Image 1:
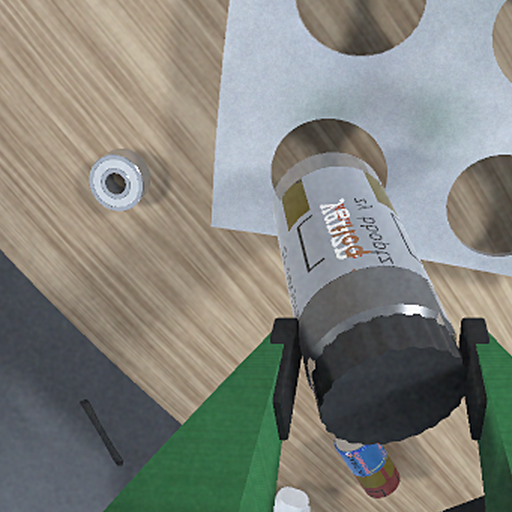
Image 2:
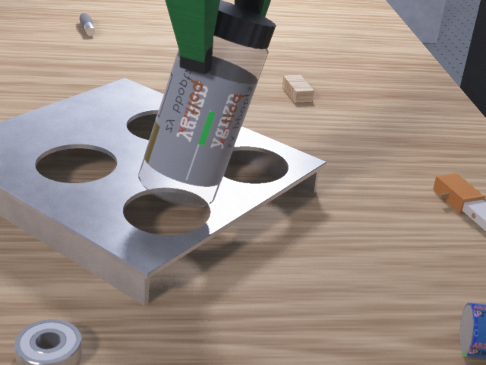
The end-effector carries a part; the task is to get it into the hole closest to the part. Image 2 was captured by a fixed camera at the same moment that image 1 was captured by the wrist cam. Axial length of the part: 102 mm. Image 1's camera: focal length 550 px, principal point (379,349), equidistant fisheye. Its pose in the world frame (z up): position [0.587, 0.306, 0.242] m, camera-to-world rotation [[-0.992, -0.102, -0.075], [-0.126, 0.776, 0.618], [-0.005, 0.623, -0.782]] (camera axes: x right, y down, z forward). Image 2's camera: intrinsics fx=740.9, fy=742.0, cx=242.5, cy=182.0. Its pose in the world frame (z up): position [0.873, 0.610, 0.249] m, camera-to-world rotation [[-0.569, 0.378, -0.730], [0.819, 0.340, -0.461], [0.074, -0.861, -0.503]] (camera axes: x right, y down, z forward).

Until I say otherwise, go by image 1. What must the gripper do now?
Tilt the part's rear end 17° left and 5° closer to the camera, pivoting on its leading end. Shift the part 4.7 mm closer to the camera. Then guide it straight in.

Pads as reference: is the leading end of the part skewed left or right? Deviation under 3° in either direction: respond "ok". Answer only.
left
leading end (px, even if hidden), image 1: (326,199)
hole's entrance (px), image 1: (328,174)
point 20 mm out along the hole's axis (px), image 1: (324,192)
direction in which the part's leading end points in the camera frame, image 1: [-0.25, -0.72, 0.64]
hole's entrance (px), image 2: (167,210)
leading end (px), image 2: (175,189)
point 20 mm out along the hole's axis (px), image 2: (168,179)
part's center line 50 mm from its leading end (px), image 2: (204,105)
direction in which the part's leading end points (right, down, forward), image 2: [-0.33, 0.88, 0.34]
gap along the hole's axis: 15.1 mm
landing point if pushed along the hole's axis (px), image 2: (175,212)
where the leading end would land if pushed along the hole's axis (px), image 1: (330,185)

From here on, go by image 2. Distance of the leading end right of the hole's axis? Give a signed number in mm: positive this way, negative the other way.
4.5
